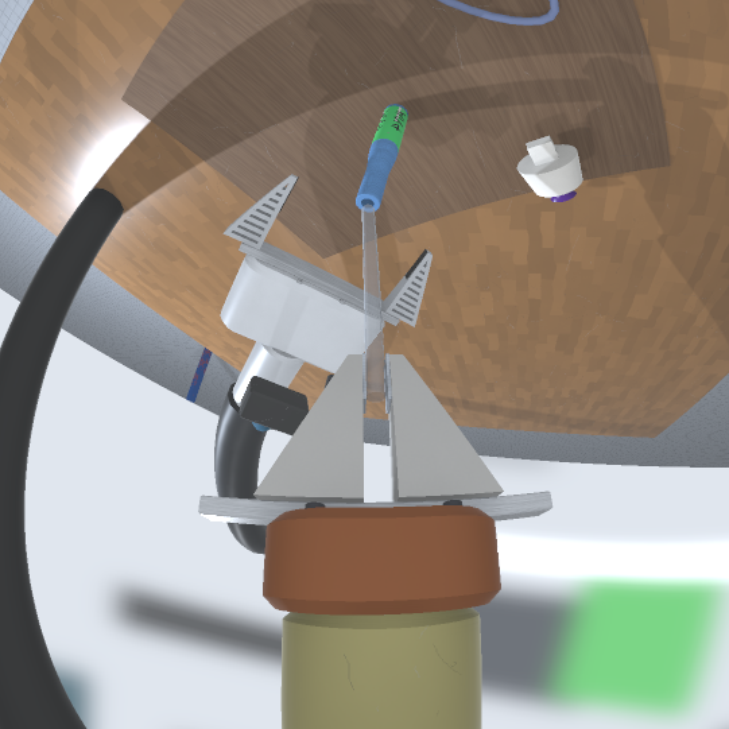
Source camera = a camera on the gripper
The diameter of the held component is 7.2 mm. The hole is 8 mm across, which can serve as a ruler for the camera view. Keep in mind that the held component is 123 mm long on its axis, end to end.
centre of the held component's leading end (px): x=368, y=209
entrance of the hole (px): x=367, y=203
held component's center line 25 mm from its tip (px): x=369, y=233
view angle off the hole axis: 42.8 deg
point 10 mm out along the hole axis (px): x=364, y=214
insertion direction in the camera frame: [0.21, -0.92, 0.34]
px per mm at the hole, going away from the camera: 1.2
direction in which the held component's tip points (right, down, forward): [0.00, -0.84, 0.55]
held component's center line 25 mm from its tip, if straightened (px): x=359, y=239
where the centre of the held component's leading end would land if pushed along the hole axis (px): x=370, y=202
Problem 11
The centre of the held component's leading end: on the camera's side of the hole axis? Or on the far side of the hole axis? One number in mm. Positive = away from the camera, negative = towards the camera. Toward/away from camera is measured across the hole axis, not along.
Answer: -1.7
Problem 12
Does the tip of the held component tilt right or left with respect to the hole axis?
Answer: left
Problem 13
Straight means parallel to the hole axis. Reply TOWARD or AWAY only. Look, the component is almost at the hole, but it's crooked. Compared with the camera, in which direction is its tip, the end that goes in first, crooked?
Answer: AWAY
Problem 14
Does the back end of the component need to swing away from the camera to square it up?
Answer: Yes
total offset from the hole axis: 2.1 mm
